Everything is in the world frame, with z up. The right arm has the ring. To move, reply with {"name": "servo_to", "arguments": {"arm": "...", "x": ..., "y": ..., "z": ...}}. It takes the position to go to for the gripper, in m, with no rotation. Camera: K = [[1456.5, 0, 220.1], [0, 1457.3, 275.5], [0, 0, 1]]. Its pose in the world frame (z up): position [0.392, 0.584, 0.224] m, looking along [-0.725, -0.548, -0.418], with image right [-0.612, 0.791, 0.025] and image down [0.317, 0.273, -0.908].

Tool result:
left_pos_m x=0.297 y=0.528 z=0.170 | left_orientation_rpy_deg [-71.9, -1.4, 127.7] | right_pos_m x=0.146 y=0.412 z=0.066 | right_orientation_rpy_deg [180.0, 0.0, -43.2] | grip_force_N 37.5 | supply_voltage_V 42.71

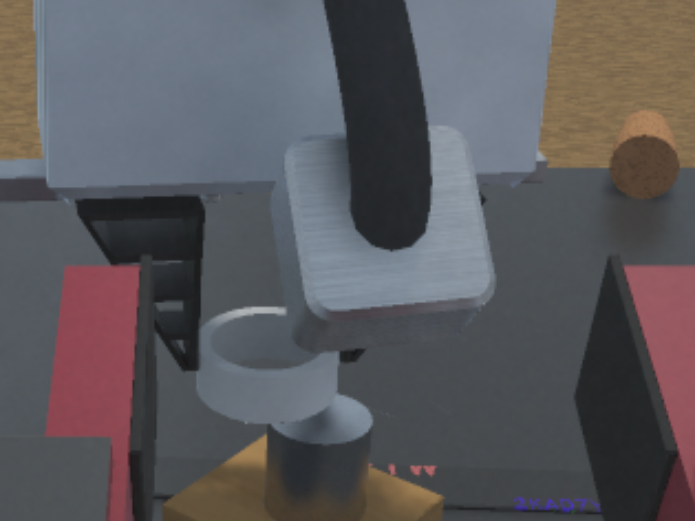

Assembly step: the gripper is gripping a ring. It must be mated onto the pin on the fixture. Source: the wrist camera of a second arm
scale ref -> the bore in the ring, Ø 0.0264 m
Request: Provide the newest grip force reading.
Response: 37.5 N
